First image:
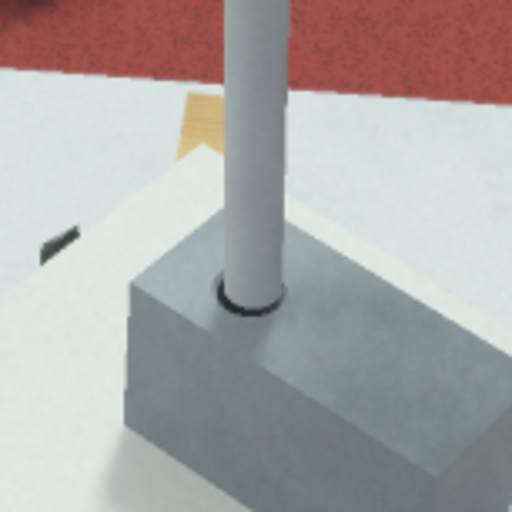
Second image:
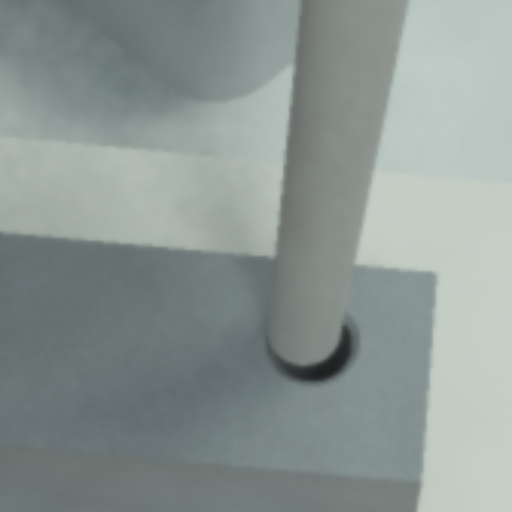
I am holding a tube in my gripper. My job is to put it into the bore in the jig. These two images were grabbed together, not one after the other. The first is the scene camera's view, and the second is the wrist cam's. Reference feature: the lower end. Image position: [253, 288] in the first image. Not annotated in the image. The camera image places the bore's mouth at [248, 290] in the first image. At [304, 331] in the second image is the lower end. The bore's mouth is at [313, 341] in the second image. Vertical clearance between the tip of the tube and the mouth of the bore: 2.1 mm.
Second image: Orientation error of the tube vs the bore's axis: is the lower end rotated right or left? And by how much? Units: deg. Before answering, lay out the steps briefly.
Lower end at [304, 331]
50 mm back along its center line: [329, 166]
If it were straight, that would be at [299, 163]
The difference has a component of 30.1 px right
At about 7.85 px/mm, that's 30.1 / 7.85 = 3.8 mm
Its upper end leans asin(3.8 / 50) = 4° that way, so its lower end points left
=> 4 degrees left
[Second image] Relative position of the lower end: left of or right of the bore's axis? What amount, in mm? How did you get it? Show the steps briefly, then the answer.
Lower end at [304, 331], bore at [313, 341]
Gap along the axis ≈ 2.1 mm
Pushed straight in, it lands at [304, 336]
Its miss has a component of 9.0 px left
Scale that way ≈ 6.33 px/mm
Offset = 9.0 / 6.33 = 1.4 mm
=> 1.4 mm left
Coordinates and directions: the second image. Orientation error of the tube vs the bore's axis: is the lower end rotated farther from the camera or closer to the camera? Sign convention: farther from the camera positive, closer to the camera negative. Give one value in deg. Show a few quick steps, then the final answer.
Lower end at [304, 331]
50 mm back along its center line: [329, 166]
If it were straight, that would be at [299, 163]
The difference has a component of 3.2 px closer to the camera
At about 6.67 px/mm, that's 3.2 / 6.67 = 0.5 mm
Its upper end leans asin(0.5 / 50) = 1° that way, so its lower end points farther from the camera
=> 1
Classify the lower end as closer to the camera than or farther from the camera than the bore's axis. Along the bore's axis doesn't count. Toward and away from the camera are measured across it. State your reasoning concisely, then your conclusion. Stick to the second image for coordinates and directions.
The second image: lower end at [304, 331], bore at [313, 341]
The first image: lower end at [253, 288], bore at [248, 290]
Let g be the gap along the axis, d the offset away from the second image's camera, and s the offset to the right in the second image
s ≈ -1.4 mm
In the second image it looks 1.7 mm out along the axis: 0.41 g + 0.91 d + 0.01 s = 1.7
In the first image it looks 0.4 mm out along the axis: 0.71 g - 0.63 d + 0.32 s = 0.4
Solving: g = 2.0 mm, d = 1.0 mm
=> Farther
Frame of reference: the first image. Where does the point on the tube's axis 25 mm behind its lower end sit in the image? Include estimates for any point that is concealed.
[254, 189]
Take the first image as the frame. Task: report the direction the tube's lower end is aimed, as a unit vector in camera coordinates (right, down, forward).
[-0.02, 0.71, 0.70]
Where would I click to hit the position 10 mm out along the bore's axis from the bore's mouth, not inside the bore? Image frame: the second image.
[312, 314]
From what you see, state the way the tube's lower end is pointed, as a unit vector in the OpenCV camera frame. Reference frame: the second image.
[-0.14, 0.58, 0.81]
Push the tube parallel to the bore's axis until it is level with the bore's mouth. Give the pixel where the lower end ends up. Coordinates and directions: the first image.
[252, 295]
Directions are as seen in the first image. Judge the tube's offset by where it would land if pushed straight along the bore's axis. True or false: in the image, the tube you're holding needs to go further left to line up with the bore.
True
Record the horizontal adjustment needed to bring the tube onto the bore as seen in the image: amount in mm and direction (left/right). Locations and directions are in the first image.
0.9 mm left
